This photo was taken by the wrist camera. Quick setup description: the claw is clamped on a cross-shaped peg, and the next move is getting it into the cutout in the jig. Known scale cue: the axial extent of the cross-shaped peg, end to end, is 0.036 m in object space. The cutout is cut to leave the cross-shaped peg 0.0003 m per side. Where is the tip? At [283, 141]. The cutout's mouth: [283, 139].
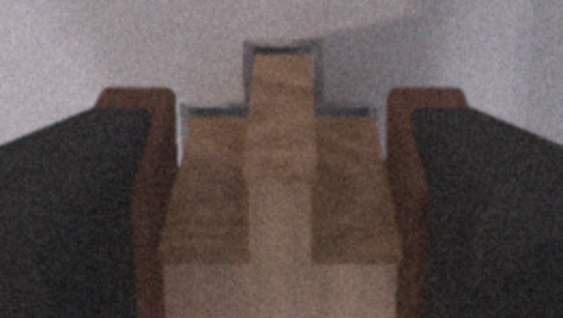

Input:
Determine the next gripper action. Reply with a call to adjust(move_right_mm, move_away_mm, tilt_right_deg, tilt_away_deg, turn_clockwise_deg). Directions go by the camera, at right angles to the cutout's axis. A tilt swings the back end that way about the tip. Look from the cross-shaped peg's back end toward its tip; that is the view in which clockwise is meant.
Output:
adjust(0.0, 0.1, 0, 0, 0)
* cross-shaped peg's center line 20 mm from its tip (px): [281, 214]
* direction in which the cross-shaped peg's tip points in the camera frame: [0.02, -0.35, 0.94]
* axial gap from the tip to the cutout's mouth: 1.1 mm
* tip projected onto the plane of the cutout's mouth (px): [283, 138]
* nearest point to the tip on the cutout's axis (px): [283, 142]
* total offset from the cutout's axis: 0.1 mm
